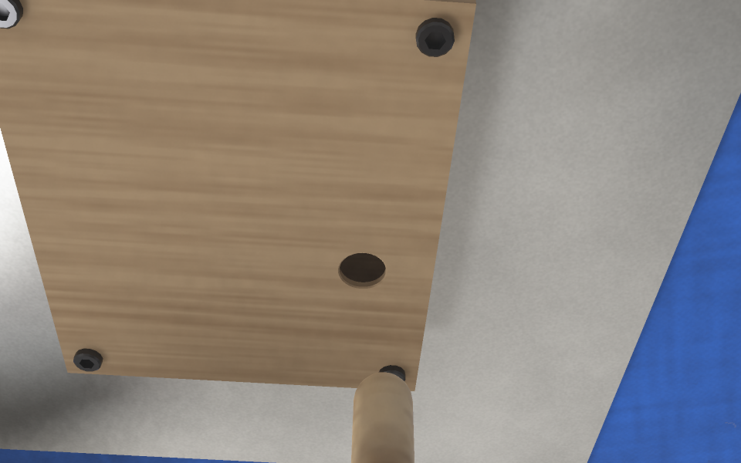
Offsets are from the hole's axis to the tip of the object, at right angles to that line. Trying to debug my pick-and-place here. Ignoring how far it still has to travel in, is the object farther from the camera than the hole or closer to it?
Closer

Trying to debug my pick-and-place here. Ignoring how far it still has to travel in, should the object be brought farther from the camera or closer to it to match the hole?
Farther

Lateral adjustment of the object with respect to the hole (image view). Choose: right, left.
Left

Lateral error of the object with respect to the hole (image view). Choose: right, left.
Right
